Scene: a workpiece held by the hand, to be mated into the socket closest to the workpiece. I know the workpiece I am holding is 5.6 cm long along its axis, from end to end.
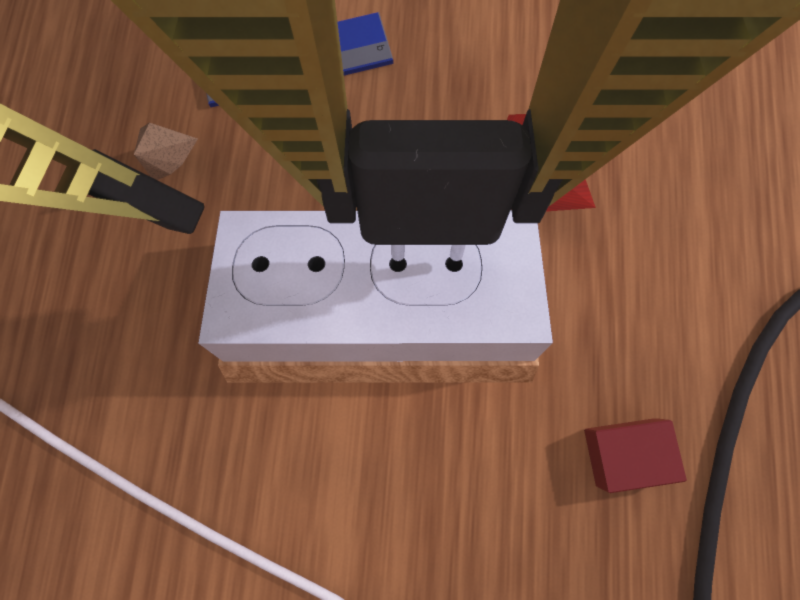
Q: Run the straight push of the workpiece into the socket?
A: Yes. It's lined up and straight, so guide it straight in.

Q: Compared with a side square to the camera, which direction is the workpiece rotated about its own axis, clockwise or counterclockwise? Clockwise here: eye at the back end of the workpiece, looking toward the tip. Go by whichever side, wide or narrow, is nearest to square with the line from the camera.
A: Counterclockwise

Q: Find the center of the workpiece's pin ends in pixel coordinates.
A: (427, 255)

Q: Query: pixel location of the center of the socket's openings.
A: (426, 263)

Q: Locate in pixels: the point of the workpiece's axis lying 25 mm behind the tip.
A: (431, 213)

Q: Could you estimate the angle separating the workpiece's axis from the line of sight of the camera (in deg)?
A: 28

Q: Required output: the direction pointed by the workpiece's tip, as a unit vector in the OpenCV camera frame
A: [0.00, 0.38, 0.93]

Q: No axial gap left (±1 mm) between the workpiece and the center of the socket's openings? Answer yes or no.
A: No

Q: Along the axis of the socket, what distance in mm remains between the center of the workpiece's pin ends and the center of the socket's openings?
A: 6.2 mm
